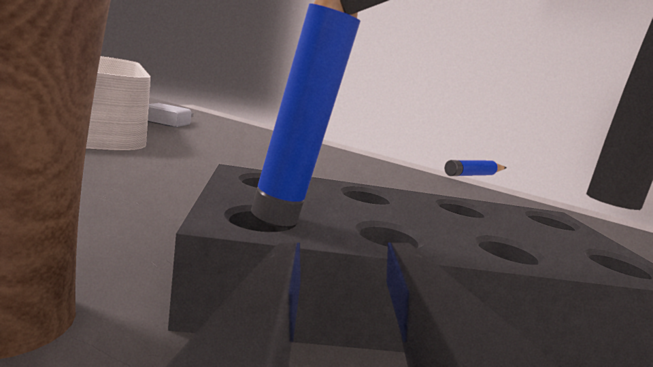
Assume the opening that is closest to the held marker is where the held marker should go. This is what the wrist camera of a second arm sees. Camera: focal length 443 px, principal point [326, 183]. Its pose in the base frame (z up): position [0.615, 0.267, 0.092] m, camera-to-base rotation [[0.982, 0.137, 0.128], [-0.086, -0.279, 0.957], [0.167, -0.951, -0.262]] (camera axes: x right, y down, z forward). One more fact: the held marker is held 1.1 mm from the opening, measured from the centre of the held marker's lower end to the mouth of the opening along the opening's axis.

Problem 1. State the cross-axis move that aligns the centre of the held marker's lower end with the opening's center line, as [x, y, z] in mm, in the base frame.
[-4.3, 1.6, 0.0]
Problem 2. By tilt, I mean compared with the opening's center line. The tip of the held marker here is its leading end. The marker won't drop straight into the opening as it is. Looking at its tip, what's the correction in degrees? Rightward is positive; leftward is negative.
+8°
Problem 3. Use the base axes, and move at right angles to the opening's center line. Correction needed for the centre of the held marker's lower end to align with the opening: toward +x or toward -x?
-x
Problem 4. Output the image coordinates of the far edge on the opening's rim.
[263, 207]
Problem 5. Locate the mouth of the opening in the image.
[261, 217]
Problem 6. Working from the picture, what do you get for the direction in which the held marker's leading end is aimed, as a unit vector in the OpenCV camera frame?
[-0.30, 0.92, 0.26]
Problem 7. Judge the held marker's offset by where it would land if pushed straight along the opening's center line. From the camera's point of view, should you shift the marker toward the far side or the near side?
The far side
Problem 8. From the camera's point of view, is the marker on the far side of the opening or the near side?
The near side
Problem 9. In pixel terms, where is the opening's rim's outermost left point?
[229, 213]
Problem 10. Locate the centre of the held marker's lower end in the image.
[273, 217]
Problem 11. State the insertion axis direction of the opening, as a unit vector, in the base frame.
[0.00, 0.00, -1.00]
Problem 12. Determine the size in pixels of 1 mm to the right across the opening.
2.9
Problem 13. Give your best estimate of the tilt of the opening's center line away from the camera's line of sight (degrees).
69
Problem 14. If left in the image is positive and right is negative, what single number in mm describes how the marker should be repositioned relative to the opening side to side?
+4.4 mm
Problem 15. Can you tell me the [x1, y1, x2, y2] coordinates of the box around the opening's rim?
[229, 206, 291, 229]
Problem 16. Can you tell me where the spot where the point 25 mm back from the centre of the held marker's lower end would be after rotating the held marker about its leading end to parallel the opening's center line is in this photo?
[283, 148]
